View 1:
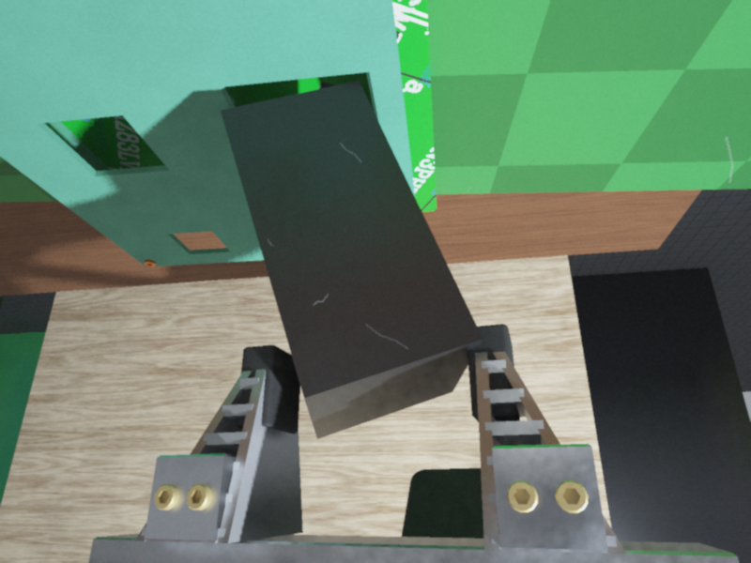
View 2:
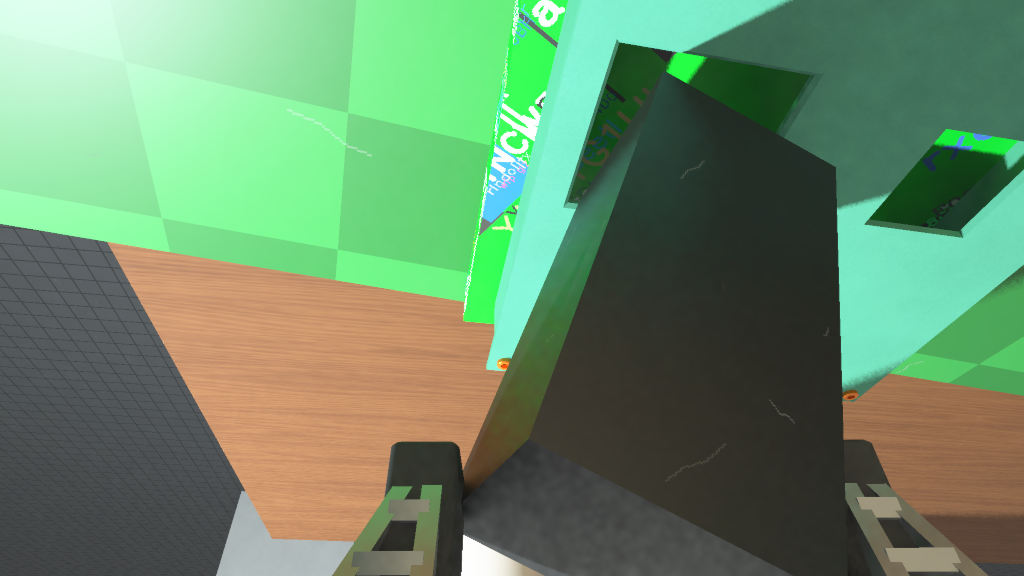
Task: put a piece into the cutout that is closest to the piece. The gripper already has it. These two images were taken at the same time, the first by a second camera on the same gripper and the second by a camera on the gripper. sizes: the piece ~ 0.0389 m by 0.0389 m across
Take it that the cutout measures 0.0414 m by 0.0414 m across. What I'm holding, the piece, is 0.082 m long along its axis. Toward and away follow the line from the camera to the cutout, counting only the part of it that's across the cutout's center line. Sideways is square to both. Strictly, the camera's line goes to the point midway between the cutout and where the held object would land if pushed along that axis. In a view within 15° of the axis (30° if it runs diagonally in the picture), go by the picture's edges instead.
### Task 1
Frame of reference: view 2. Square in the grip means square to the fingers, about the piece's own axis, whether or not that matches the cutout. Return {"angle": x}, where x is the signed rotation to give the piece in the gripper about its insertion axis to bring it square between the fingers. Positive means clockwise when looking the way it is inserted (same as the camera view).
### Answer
{"angle": -20}
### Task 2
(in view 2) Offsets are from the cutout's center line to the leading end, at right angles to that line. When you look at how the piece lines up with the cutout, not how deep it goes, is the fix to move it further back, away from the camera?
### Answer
No
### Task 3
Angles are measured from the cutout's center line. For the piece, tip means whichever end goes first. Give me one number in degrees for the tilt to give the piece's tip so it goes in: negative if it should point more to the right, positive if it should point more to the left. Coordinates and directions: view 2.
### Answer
+17°
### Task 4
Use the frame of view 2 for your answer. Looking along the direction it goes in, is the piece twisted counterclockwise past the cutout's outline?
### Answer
No.
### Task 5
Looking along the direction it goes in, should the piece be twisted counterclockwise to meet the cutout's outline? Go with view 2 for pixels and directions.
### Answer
Yes.
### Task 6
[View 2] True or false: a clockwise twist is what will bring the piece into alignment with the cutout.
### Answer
False
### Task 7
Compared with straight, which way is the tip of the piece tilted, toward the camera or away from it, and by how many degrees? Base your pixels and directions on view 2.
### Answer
Away from the camera, 10°
